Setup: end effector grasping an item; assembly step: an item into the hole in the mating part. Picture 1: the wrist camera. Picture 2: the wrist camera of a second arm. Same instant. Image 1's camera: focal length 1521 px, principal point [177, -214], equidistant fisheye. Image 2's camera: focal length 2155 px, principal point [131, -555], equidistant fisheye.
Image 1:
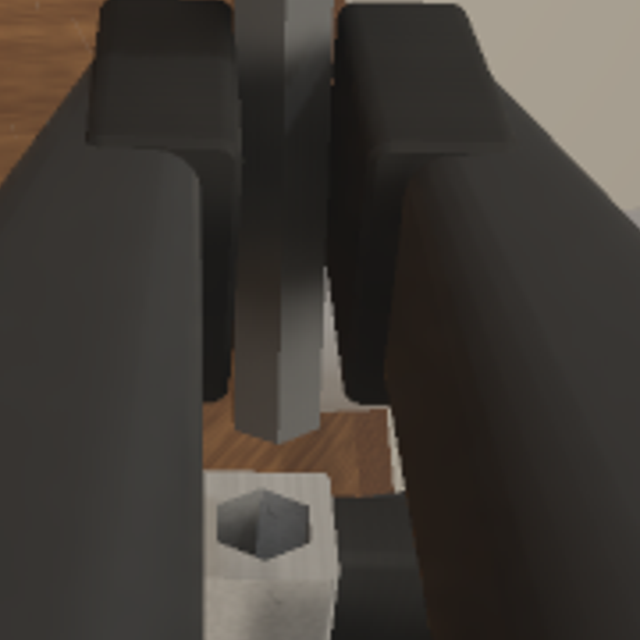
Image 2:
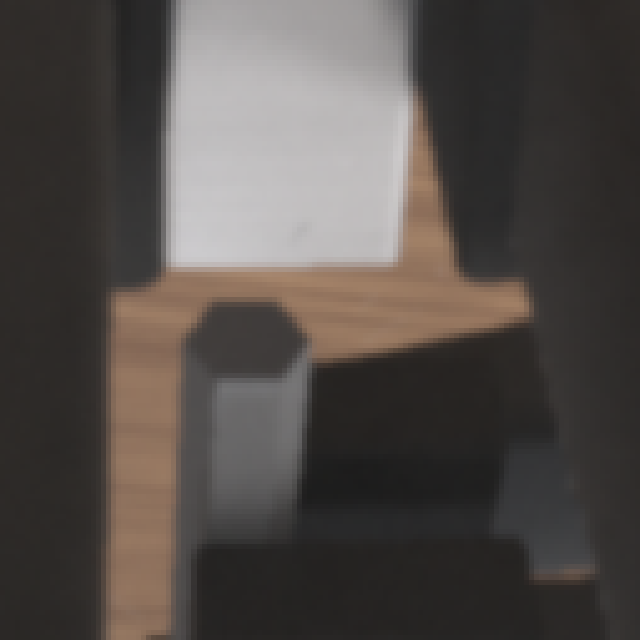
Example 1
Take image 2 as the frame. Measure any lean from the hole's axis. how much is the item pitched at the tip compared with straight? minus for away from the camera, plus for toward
+3°

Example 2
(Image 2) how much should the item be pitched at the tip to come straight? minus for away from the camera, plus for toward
-3°

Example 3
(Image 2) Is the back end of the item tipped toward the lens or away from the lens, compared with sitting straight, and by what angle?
Away from the lens, 3°

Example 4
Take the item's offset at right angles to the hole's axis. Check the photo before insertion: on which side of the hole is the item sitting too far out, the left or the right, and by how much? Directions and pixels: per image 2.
The left, 1.2 mm
